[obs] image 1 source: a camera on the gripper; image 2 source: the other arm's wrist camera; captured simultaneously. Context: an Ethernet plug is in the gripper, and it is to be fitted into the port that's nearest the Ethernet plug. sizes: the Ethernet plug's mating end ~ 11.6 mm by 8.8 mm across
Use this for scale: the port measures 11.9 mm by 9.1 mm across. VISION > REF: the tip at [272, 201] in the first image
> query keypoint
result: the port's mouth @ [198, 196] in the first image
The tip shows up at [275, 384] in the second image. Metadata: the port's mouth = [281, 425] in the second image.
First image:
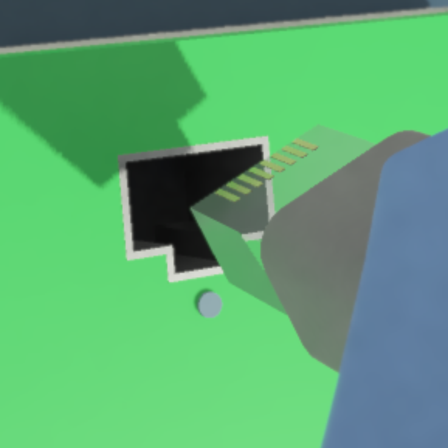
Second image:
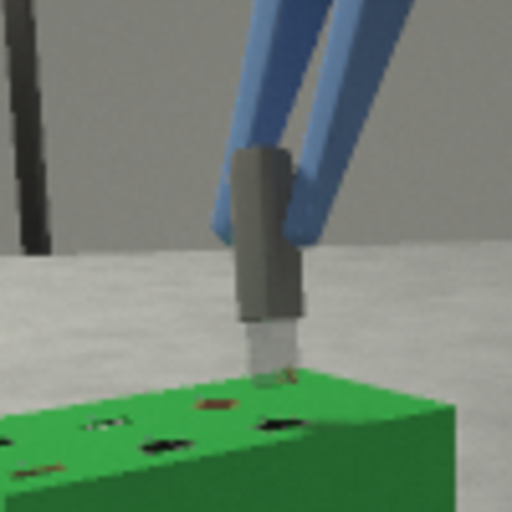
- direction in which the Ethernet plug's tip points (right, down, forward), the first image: [-0.48, -0.08, 0.87]
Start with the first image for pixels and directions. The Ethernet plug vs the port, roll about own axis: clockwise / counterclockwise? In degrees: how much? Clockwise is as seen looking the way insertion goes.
counterclockwise, 26°
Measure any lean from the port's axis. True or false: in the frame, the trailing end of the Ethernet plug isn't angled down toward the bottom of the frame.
False
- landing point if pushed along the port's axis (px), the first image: [212, 196]
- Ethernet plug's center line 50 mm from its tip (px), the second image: [262, 169]
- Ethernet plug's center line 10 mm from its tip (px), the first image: [334, 229]
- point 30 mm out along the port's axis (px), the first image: [402, 215]
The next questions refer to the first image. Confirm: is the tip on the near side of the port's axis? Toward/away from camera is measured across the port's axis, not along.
no
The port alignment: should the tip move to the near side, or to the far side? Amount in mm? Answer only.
near side, 1 mm
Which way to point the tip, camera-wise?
Toward the camera.
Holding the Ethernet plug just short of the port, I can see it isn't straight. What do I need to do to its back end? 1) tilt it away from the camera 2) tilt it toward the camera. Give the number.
1
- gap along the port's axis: 10 mm
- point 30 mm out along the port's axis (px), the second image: [277, 299]
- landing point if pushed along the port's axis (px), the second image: [277, 425]
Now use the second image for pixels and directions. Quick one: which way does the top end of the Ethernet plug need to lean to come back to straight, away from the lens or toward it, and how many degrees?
Toward the lens, 9°
